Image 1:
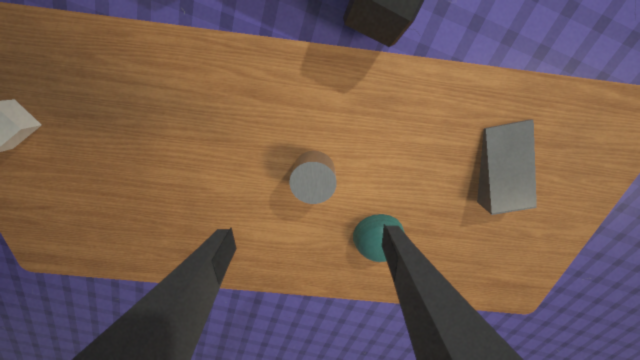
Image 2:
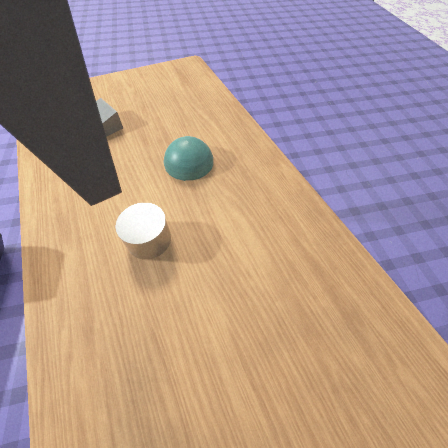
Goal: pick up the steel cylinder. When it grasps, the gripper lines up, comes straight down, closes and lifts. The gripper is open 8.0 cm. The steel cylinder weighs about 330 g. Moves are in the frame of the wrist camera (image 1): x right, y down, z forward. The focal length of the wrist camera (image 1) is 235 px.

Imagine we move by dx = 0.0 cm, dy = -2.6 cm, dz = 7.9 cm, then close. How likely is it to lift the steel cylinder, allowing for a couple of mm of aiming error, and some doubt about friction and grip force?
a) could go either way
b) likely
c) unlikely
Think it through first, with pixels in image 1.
Open fingertips: (267, 186) and (358, 184)
Their height above the table: 3.6 cm
Way in: clear.
Between the pads: nothing. They close 0.5 cm short of it.
Answer: c

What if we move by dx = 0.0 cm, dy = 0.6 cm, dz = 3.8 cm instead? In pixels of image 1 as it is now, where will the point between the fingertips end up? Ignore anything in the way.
(310, 231)

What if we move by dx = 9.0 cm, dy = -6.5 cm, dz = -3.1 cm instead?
(525, 95)

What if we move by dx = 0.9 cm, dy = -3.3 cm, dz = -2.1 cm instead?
(325, 174)

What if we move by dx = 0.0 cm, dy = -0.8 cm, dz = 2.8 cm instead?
(310, 214)

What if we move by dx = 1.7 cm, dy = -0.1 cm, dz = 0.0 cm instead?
(338, 235)

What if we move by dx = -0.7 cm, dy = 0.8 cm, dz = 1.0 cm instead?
(296, 245)

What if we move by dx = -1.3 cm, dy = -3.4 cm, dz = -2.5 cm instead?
(274, 172)

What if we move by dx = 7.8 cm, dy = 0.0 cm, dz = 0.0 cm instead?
(452, 236)
